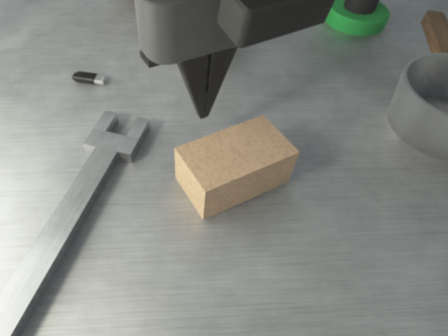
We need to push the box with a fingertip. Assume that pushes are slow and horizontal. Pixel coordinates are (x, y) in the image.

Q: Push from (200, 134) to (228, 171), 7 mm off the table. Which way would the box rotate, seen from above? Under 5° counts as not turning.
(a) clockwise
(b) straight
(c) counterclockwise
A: b
